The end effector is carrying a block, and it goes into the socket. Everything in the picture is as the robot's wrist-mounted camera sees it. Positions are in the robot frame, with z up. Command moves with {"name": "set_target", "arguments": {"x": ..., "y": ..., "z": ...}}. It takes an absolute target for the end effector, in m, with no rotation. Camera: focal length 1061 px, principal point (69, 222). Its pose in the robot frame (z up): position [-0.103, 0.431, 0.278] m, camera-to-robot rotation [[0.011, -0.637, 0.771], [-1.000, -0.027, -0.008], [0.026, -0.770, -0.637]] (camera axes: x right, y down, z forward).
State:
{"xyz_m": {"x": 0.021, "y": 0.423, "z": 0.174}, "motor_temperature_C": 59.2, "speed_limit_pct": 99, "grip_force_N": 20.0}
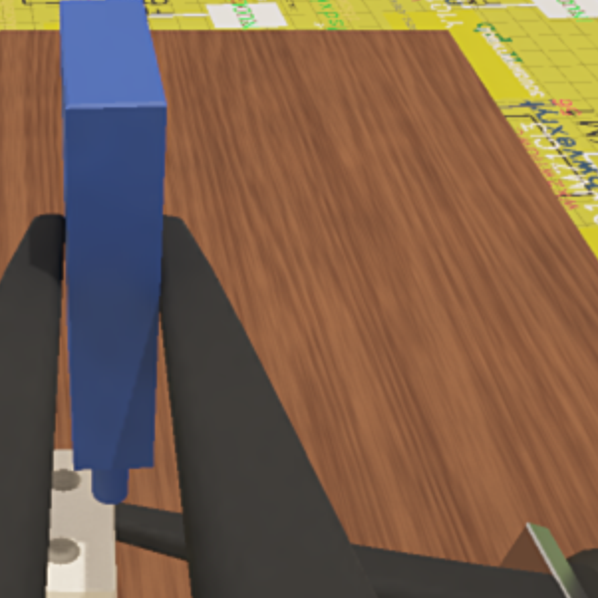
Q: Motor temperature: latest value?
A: 59.2 C
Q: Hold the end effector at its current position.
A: {"name": "set_target", "arguments": {"x": 0.021, "y": 0.423, "z": 0.174}}
